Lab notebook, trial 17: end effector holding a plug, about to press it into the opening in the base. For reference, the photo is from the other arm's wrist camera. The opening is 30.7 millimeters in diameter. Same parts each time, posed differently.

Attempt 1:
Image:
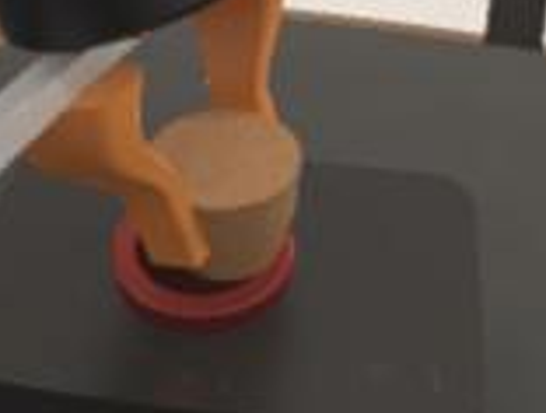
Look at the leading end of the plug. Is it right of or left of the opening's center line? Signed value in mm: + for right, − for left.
6.1
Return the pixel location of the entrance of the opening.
(201, 244)

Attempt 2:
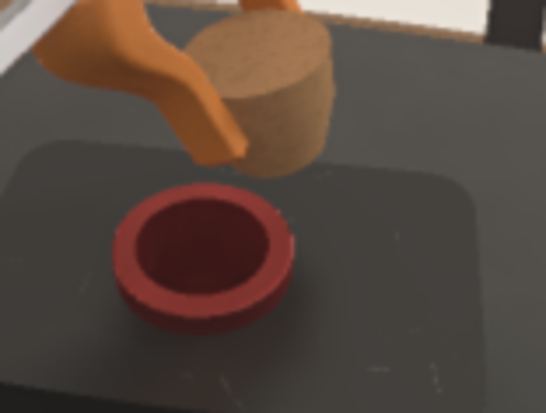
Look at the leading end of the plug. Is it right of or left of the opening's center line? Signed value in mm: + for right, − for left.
17.1
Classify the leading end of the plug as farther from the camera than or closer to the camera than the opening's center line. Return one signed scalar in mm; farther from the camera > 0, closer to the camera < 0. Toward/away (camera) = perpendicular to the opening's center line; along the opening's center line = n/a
14.5
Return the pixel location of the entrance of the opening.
(201, 244)

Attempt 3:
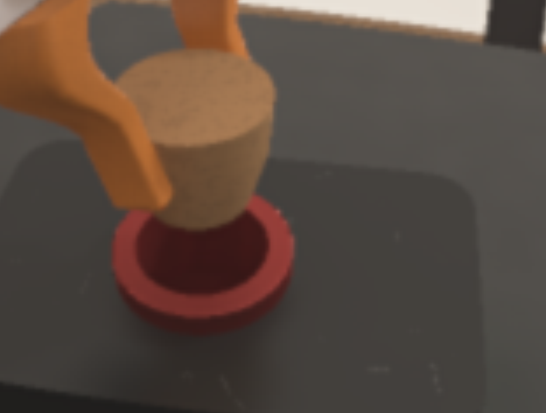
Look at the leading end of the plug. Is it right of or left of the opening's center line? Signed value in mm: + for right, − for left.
0.0
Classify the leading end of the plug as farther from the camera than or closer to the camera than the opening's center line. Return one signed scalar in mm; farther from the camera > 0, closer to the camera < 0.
0.0
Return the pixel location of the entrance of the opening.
(201, 244)

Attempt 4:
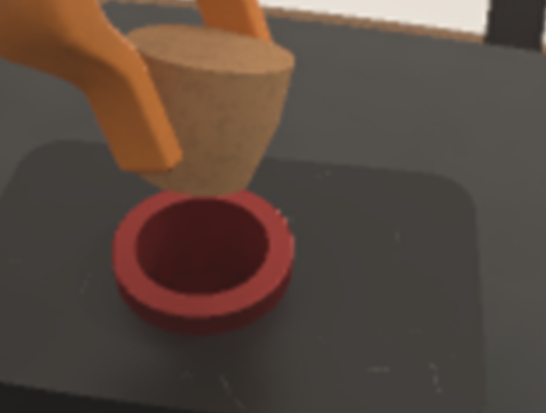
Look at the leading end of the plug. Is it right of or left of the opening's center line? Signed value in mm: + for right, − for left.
-0.8
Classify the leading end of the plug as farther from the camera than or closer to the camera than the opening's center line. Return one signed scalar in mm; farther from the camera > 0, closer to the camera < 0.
-6.3
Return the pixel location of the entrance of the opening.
(201, 244)

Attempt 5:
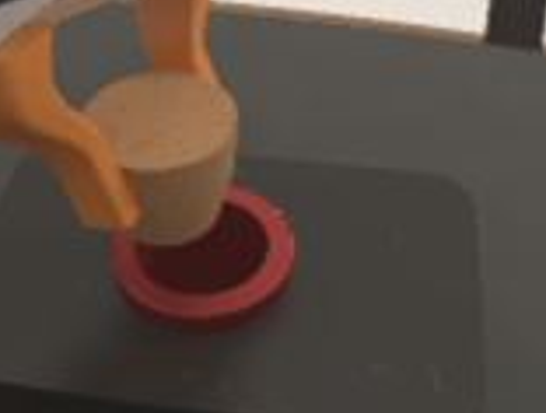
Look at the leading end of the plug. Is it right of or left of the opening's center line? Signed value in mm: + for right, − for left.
-6.9
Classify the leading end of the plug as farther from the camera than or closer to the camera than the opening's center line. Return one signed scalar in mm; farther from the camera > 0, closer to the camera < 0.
3.3
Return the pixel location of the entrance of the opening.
(201, 244)

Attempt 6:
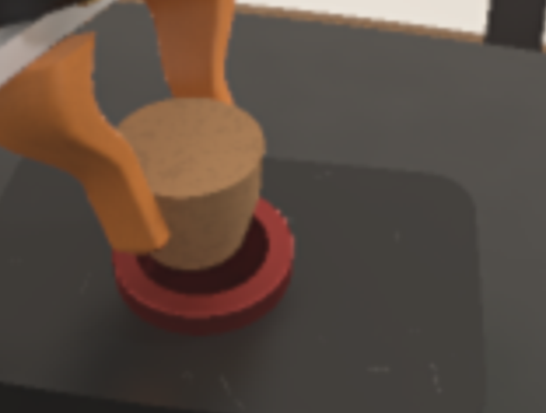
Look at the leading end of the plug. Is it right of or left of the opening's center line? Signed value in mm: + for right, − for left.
-1.8
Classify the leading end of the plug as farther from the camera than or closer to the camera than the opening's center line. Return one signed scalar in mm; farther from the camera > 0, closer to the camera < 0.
1.4
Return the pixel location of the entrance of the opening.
(201, 244)

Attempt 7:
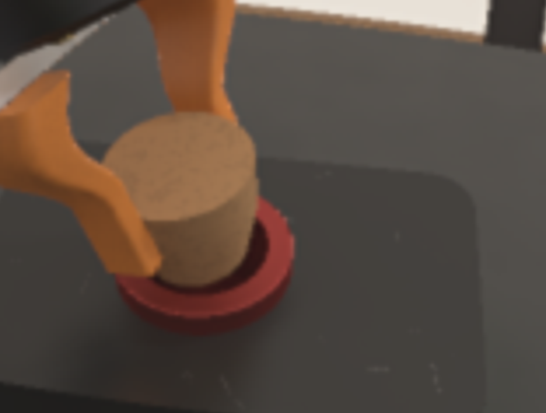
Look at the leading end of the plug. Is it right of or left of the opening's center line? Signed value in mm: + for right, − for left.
-1.1
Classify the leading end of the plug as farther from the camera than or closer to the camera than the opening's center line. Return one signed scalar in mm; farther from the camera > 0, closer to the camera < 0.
-1.8
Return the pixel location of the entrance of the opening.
(201, 244)

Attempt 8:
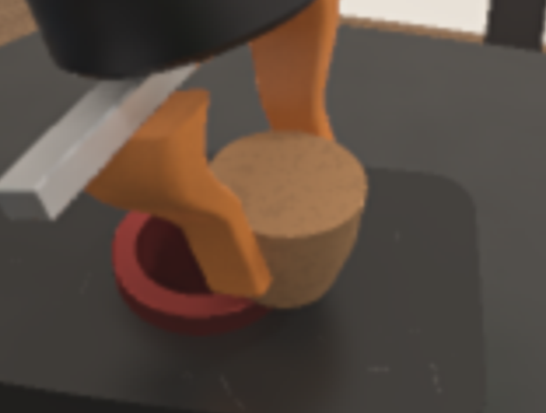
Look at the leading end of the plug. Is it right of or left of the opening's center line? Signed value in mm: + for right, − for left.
18.0
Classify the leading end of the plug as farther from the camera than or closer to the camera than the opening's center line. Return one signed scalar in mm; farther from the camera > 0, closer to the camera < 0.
-8.5
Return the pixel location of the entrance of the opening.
(201, 244)
